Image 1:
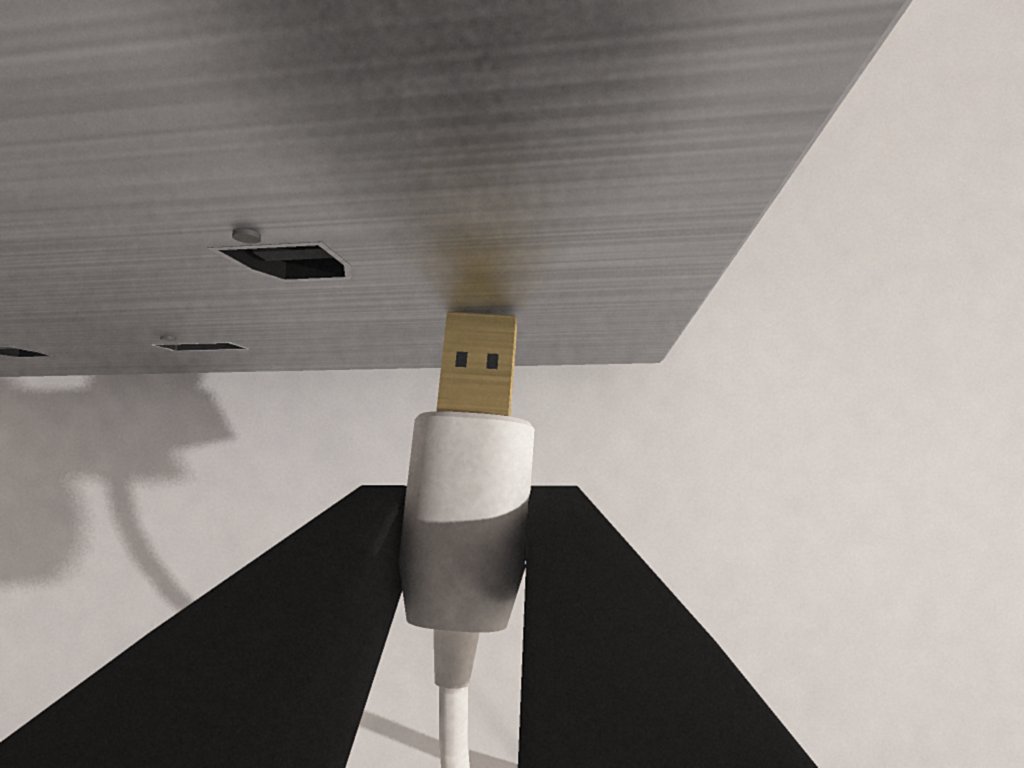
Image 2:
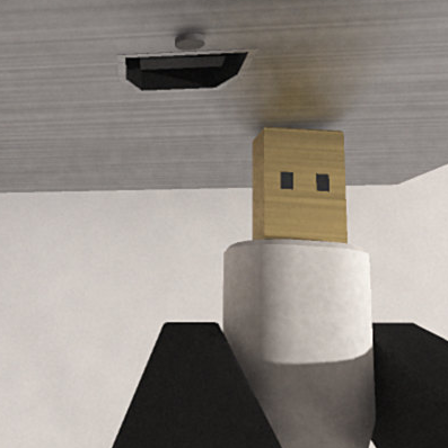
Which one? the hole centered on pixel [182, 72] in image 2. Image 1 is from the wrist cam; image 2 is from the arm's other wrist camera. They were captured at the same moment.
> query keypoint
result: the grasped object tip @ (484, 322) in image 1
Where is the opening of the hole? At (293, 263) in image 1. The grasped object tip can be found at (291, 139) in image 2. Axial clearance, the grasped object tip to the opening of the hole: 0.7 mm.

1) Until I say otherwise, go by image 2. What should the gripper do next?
Tilt the grasped object's tail end 2.4° right and 5.9° farther from the camera, pivoting on its tip. Roll it 5.3° counterclockwise, as seen from its tail end. Shift the grasped object 9.2 mm left and 23.0 mm closer to the camera. Then guide it straight in.
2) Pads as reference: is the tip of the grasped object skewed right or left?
right
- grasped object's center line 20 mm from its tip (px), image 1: (469, 490)
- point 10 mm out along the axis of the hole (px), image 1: (286, 375)
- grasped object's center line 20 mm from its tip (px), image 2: (294, 327)
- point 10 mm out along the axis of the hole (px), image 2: (185, 198)
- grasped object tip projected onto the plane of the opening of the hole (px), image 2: (291, 132)
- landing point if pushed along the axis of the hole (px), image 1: (484, 317)
